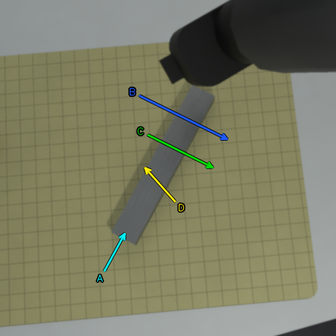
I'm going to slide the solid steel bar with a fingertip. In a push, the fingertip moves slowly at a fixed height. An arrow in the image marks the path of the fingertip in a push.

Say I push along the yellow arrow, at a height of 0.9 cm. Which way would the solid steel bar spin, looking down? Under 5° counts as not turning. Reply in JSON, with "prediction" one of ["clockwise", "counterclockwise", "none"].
{"prediction": "clockwise"}
